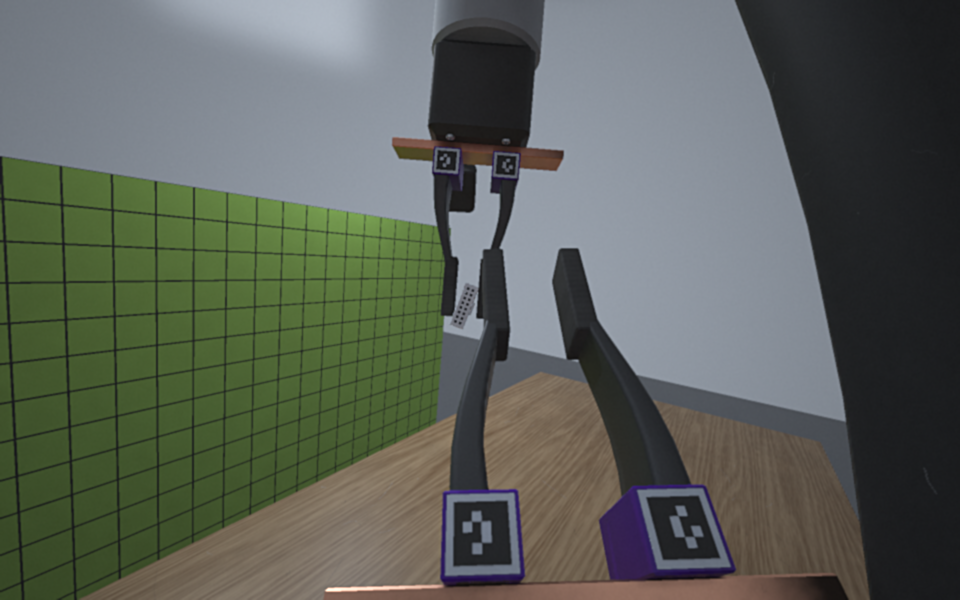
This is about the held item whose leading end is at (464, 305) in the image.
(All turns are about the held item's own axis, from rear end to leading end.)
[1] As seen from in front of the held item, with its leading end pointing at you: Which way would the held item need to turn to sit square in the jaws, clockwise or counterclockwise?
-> counterclockwise

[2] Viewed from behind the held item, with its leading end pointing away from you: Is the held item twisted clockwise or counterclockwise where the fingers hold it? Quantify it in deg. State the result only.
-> 17° counterclockwise

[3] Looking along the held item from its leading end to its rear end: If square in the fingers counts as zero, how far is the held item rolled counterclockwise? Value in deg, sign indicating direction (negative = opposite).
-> -17
